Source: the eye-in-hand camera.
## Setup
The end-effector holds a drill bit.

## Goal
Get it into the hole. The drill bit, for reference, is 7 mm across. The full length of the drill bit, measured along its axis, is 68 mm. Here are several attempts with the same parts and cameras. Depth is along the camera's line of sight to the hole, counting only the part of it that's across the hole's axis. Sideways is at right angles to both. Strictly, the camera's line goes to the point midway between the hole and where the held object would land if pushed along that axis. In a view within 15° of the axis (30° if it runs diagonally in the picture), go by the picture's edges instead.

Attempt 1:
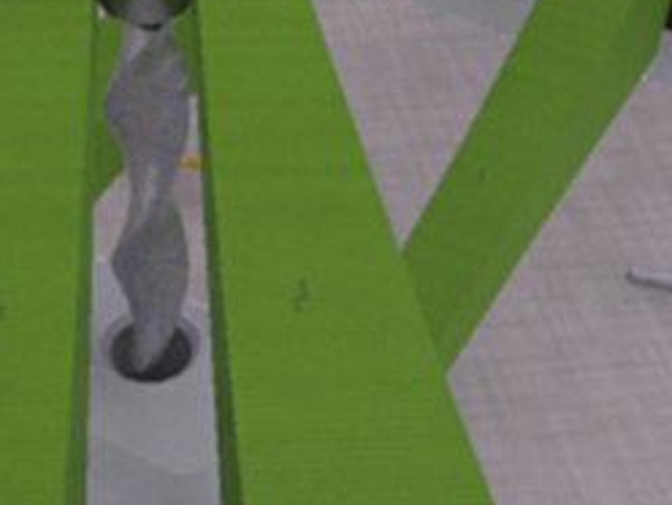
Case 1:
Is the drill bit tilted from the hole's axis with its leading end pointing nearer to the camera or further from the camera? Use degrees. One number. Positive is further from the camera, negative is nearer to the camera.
0.0
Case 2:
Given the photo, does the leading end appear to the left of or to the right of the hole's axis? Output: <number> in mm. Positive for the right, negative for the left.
0
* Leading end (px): (150, 343)
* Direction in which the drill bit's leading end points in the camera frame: [-0.03, 0.80, 0.61]

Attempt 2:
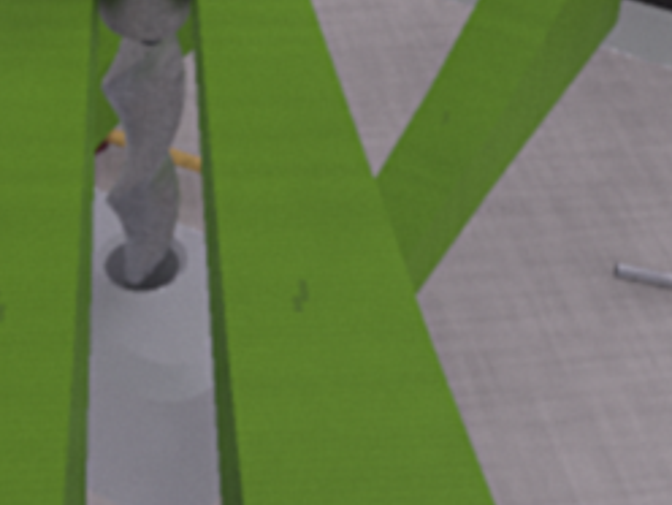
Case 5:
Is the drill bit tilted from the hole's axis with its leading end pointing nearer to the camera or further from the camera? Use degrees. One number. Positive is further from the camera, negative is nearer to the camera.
+17.4
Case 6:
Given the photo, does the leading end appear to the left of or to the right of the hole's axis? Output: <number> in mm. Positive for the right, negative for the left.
0
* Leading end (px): (142, 254)
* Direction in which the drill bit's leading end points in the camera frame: [-0.06, 0.60, 0.80]

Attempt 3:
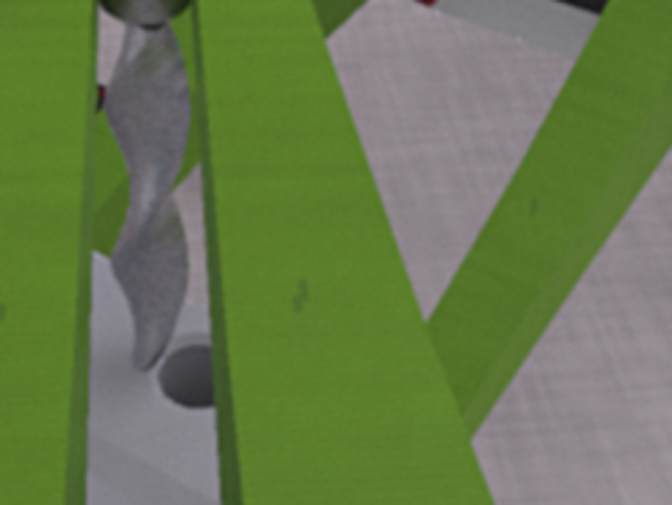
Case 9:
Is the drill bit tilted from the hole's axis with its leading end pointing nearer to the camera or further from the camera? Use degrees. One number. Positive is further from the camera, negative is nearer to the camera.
-0.1
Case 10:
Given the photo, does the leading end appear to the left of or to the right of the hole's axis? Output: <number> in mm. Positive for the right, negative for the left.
-4
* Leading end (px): (150, 343)
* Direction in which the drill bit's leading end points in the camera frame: [-0.03, 0.80, 0.61]

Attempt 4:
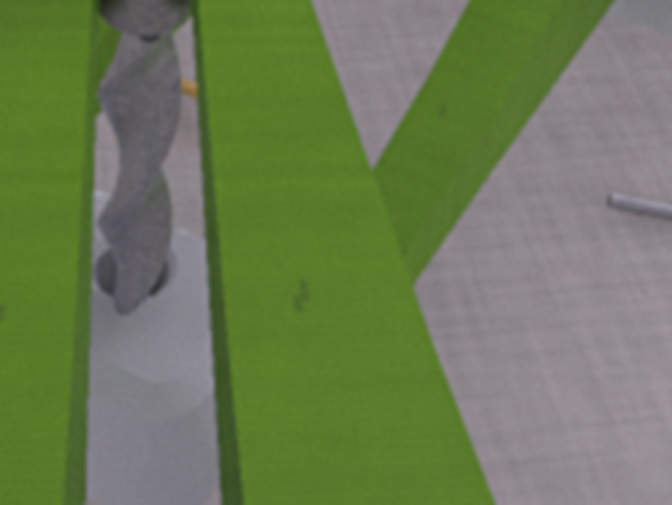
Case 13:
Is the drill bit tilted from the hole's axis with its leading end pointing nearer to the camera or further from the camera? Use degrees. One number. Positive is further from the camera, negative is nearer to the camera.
+7.4
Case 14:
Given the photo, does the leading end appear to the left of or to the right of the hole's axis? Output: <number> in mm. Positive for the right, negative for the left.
0
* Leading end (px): (132, 286)
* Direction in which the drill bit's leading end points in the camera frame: [-0.08, 0.67, 0.74]

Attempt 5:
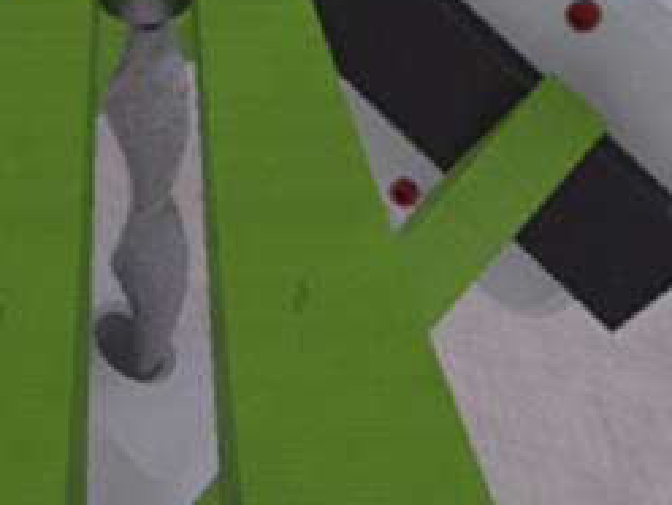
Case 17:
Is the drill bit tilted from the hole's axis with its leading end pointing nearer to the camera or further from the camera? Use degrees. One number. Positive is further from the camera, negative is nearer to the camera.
+18.2
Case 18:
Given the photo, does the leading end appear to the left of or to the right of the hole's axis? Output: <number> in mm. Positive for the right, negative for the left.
+1
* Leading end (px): (150, 343)
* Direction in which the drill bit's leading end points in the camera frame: [-0.03, 0.80, 0.61]
